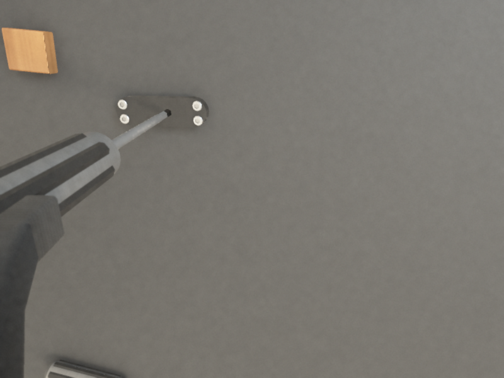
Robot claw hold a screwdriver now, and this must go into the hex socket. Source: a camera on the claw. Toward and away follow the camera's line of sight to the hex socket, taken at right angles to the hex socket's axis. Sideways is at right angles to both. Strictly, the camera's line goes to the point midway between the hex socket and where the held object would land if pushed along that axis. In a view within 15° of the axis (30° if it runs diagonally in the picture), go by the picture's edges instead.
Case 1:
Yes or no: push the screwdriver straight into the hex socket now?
Yes. It's lined up and straight, so slide it straight in.
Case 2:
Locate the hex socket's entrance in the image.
[167, 112]
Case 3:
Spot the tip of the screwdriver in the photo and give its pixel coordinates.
[163, 114]
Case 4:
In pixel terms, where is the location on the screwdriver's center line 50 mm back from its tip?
[132, 134]
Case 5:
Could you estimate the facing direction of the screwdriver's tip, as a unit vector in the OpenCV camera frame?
[0.07, -0.39, 0.92]
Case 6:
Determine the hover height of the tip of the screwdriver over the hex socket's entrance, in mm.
6.8 mm
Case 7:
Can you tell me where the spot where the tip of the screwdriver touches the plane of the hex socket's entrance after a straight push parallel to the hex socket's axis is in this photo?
[167, 112]
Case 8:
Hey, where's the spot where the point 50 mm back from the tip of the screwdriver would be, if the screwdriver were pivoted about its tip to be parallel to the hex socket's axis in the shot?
[129, 134]
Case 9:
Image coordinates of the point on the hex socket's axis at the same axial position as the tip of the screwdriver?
[164, 114]
